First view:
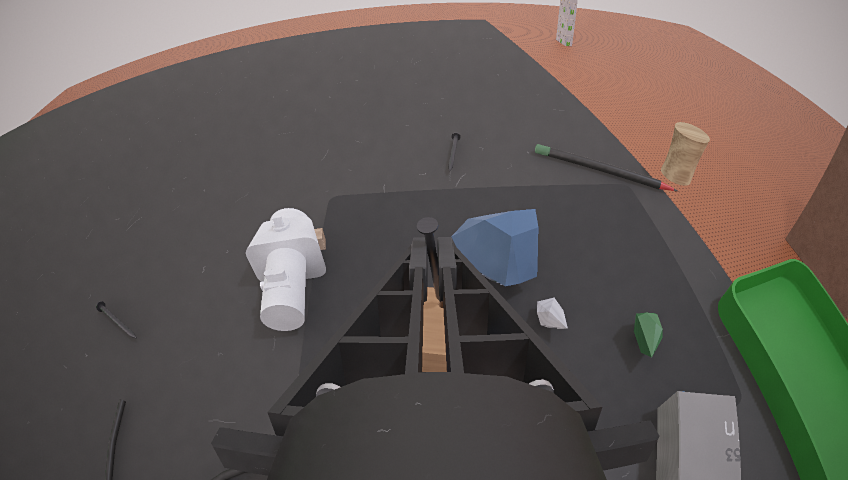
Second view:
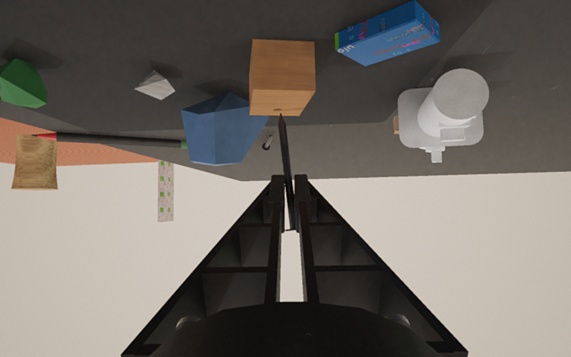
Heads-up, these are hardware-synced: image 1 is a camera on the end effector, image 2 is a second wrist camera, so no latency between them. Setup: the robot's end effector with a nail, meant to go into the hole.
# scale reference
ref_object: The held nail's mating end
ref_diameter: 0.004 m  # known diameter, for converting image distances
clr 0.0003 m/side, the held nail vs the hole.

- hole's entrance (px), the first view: (443, 303)
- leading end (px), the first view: (440, 301)
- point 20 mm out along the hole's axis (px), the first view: (443, 280)
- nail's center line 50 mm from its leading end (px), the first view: (430, 241)
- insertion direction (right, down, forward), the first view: [0.03, 0.71, 0.70]
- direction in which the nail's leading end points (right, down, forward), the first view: [0.12, 0.65, 0.75]
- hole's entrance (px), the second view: (277, 110)
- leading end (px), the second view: (280, 113)
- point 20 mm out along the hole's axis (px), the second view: (278, 148)
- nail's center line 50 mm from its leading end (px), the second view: (291, 209)
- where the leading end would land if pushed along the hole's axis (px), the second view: (280, 110)
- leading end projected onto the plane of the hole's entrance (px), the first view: (440, 303)

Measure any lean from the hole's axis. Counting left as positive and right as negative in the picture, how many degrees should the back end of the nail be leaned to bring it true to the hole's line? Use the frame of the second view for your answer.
5°

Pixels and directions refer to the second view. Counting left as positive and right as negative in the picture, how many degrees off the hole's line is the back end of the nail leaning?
-5°

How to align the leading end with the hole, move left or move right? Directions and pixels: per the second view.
left

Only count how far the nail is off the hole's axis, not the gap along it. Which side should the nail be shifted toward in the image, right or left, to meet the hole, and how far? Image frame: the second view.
Left, 1.4 mm

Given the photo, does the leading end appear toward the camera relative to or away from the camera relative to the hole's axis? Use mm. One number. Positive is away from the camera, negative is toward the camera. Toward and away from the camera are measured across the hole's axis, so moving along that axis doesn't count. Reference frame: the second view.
0.4

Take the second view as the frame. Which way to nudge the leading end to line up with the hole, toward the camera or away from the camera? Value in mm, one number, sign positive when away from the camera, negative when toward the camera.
-0.4

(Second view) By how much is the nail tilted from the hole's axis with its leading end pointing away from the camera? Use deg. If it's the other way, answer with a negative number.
5
